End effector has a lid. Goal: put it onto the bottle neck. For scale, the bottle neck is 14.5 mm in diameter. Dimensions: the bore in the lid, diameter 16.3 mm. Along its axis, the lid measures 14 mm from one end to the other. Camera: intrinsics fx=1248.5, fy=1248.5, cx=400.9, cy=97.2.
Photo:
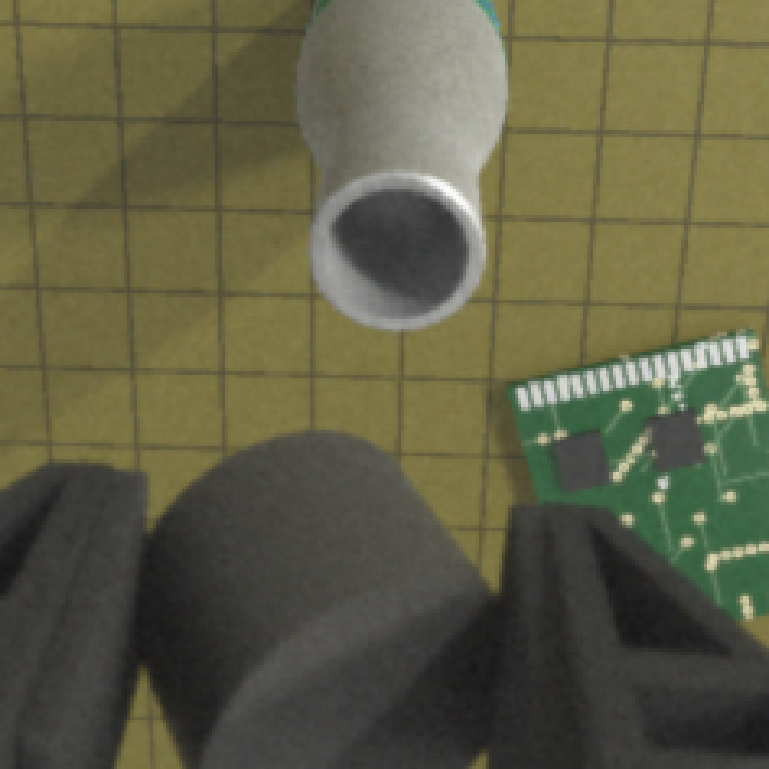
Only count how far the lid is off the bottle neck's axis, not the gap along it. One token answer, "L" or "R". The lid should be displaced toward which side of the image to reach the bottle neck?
R

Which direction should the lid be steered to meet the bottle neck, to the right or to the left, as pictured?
It should be steered to the right.

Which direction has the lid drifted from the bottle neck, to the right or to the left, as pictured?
It has drifted to the left.

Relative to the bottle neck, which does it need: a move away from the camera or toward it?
toward

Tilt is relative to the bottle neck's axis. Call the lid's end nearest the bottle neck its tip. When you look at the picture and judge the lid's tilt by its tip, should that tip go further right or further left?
The tip should go further right.

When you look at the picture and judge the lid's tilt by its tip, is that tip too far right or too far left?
The tip is too far left.

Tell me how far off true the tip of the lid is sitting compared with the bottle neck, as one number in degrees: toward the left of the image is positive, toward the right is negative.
28°
